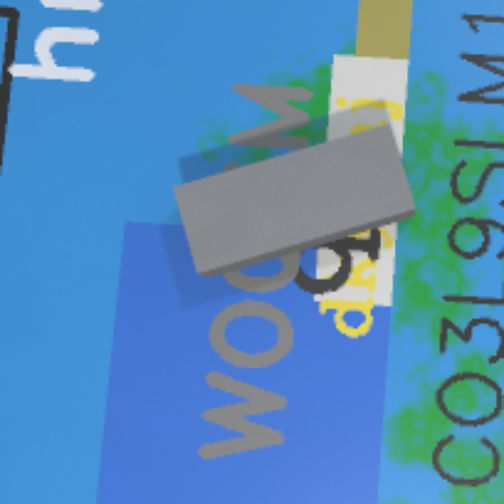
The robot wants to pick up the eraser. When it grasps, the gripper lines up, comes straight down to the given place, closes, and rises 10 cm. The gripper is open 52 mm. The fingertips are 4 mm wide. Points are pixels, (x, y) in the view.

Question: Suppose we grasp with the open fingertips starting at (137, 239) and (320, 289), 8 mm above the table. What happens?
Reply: It slips out of the fingers as they lift.
